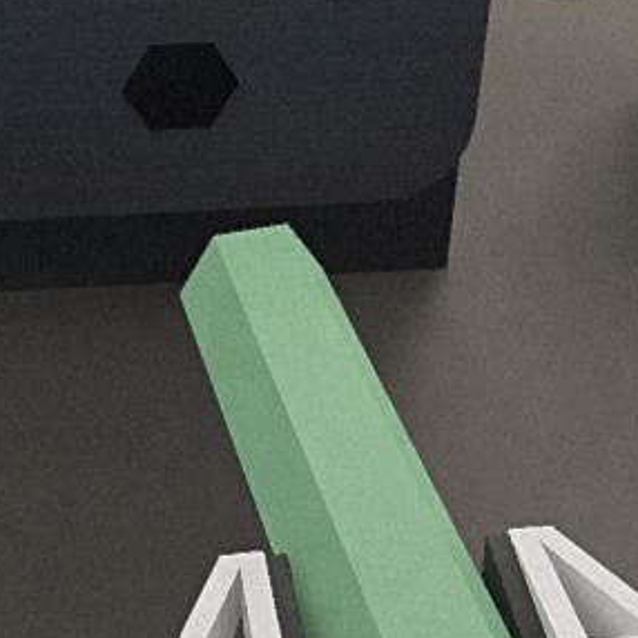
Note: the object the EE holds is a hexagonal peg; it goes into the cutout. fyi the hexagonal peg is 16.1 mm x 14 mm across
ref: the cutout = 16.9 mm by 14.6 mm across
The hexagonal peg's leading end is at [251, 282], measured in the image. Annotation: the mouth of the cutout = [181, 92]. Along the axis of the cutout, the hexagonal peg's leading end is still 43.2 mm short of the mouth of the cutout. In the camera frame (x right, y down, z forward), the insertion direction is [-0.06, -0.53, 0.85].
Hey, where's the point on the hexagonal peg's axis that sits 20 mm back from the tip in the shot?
[304, 403]
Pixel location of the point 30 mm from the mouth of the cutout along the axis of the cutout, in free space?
[203, 216]
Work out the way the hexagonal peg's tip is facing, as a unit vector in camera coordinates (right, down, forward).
[-0.19, -0.53, 0.83]
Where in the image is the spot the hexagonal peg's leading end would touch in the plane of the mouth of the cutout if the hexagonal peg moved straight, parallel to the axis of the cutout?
[210, 90]
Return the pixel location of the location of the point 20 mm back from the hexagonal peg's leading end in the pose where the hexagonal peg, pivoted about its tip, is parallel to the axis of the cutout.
[278, 404]
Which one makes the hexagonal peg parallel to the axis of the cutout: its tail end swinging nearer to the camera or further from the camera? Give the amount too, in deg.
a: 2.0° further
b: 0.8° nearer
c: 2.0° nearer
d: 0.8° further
c
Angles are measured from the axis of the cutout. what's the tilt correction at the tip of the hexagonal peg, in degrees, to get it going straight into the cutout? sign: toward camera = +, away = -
-2.0°
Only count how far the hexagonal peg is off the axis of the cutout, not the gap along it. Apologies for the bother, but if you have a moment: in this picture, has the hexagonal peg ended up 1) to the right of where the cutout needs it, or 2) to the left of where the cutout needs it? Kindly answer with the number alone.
1
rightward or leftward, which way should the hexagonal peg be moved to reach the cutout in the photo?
leftward
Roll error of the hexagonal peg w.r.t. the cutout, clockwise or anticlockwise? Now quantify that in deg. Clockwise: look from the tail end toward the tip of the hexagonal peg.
2.6° anticlockwise
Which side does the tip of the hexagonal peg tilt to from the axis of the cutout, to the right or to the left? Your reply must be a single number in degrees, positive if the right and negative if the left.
-7.4
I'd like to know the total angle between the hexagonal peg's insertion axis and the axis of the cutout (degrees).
7.7
